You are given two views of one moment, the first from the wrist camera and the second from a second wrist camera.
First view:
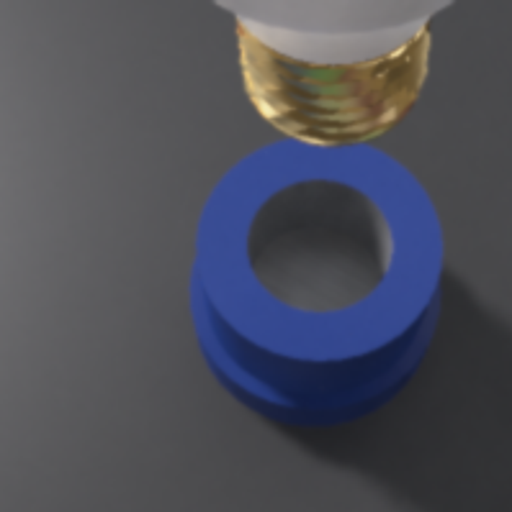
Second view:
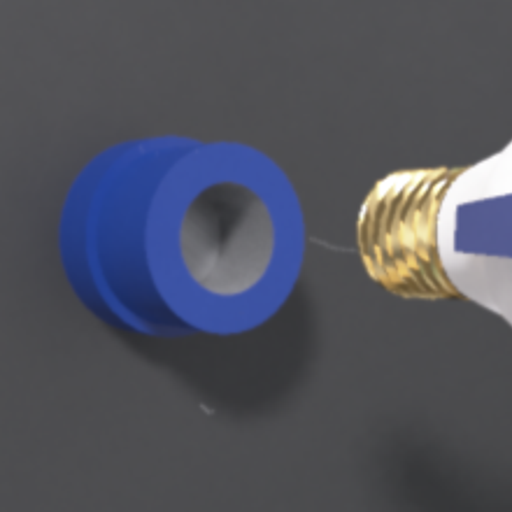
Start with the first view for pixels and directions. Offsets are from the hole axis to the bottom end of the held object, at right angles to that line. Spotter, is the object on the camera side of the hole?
No
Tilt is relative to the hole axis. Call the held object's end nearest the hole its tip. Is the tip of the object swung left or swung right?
It's swung right.
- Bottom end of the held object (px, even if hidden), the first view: [334, 73]
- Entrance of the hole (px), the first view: [319, 244]
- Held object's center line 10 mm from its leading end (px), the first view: [334, 20]
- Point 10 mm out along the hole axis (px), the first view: [322, 215]
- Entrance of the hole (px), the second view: [228, 238]
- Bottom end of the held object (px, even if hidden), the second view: [403, 233]
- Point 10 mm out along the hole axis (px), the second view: [261, 238]
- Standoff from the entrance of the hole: 44.1 mm
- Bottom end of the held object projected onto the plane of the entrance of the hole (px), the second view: [228, 231]
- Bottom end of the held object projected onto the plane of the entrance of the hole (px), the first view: [319, 236]
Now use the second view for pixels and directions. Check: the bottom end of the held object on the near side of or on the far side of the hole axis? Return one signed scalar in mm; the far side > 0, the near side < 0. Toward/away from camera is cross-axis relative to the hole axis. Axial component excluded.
0.0
